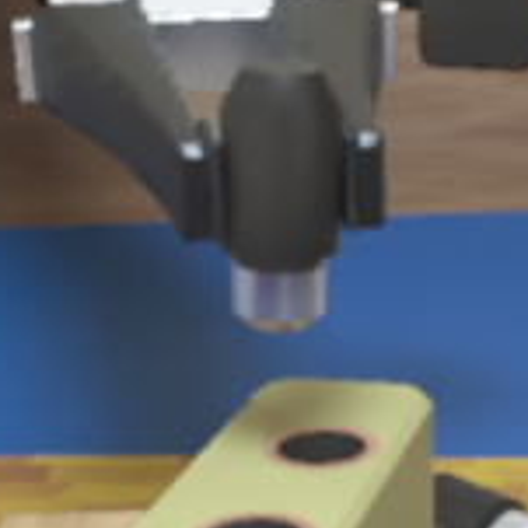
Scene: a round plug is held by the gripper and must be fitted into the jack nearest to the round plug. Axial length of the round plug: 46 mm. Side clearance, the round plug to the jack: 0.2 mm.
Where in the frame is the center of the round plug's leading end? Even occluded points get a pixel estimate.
(278, 320)
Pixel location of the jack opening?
(321, 447)
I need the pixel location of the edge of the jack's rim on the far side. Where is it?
(320, 430)
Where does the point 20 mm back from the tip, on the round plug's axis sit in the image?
(280, 214)
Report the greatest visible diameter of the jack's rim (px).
92 px
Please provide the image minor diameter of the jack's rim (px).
34 px
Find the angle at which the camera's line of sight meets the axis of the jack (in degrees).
68°
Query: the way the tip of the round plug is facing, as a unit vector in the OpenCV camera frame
[-0.05, 0.92, 0.39]
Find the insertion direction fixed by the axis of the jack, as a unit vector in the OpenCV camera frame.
[0.02, 0.93, 0.36]
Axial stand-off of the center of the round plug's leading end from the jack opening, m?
0.0248 m
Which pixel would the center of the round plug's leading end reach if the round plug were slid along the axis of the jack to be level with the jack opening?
(285, 447)
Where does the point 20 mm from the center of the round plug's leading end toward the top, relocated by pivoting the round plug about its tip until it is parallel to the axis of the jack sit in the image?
(272, 213)
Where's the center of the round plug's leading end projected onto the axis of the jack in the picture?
(315, 320)
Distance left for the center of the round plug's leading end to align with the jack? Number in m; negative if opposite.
-0.0067
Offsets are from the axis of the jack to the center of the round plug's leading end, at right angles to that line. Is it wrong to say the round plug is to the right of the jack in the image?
Yes
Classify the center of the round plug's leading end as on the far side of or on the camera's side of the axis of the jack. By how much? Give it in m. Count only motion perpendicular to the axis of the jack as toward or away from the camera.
Far side, 0.0010 m
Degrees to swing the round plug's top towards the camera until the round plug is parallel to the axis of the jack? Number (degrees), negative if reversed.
-2
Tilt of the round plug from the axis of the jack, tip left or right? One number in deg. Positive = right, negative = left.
-4
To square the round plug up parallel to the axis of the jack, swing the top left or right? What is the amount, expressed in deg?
Left, 4°
